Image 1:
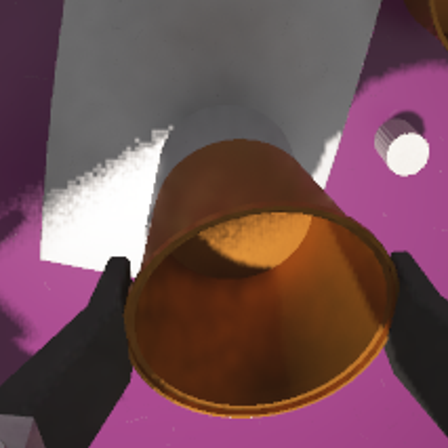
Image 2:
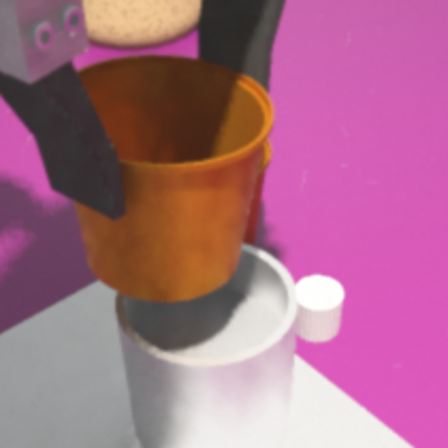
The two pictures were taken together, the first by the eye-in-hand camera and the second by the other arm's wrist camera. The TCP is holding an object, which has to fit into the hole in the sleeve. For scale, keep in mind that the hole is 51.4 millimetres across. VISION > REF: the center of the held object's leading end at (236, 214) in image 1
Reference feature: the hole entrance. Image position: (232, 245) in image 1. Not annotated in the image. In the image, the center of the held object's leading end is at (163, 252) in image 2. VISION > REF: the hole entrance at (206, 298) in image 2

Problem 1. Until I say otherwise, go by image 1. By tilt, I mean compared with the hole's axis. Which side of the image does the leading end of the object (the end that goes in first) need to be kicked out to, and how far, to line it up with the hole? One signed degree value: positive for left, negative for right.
-5°
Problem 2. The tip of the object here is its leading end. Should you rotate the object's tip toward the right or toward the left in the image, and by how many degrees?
Toward the right, 5°
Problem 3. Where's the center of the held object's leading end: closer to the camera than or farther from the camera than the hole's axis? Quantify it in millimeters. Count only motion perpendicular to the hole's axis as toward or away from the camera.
closer, 16.7 mm
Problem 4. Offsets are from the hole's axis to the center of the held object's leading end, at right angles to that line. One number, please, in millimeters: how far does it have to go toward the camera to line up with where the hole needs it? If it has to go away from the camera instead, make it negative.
-16.7 mm
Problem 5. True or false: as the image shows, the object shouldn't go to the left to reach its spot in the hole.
False
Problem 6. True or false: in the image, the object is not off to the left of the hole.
True
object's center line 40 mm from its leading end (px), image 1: (259, 302)
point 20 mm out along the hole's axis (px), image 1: (235, 282)
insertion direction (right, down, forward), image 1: [-0.01, -0.44, 0.90]
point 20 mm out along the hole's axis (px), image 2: (204, 248)
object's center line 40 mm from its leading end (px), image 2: (162, 136)
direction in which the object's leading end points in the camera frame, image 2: [-0.07, 0.69, 0.72]
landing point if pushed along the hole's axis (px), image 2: (165, 275)
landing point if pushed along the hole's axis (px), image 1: (234, 198)
